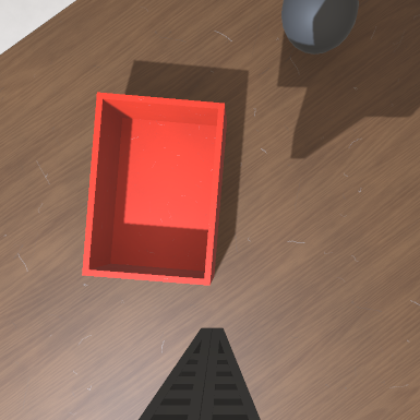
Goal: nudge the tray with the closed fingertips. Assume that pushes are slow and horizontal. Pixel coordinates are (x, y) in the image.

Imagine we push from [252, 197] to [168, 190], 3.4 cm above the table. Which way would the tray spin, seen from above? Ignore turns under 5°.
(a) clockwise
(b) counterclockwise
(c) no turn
c
